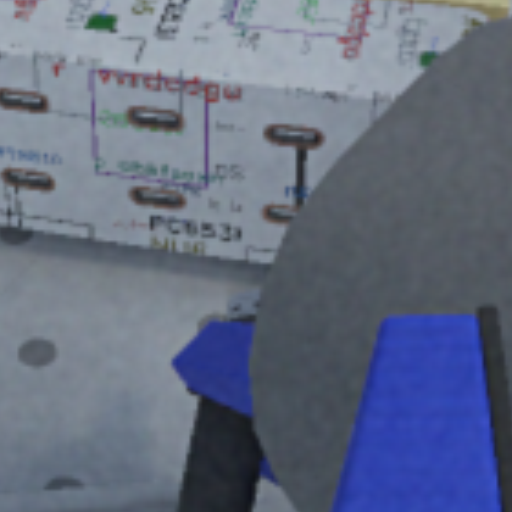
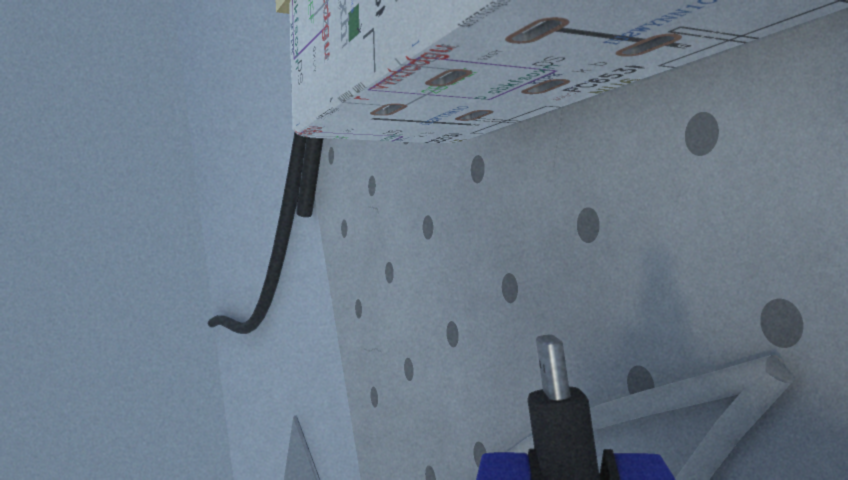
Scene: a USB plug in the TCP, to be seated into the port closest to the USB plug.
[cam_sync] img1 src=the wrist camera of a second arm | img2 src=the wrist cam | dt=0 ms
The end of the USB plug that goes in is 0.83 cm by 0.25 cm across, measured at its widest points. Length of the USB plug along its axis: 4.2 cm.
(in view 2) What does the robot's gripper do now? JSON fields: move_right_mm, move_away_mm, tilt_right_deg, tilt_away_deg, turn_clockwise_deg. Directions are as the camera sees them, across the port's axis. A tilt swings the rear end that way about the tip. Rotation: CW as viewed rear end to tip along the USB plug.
{"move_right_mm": 0.0, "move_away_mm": 0.0, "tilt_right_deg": -6, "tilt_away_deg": -1, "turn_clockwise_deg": 27}

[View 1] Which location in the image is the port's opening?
[294, 136]

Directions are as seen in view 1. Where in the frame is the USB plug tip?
[254, 294]

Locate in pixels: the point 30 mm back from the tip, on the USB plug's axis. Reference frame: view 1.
[224, 457]

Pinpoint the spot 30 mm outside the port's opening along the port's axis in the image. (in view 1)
[263, 256]

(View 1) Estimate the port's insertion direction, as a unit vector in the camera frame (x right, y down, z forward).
[0.19, -0.48, 0.86]

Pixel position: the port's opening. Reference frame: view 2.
[536, 30]

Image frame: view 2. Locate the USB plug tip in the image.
[548, 338]

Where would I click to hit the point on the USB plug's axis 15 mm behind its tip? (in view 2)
[565, 459]

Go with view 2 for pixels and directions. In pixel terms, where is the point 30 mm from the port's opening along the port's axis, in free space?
[545, 269]

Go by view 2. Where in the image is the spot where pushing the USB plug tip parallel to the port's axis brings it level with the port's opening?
[536, 31]

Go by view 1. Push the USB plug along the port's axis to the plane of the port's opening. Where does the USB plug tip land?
[293, 136]
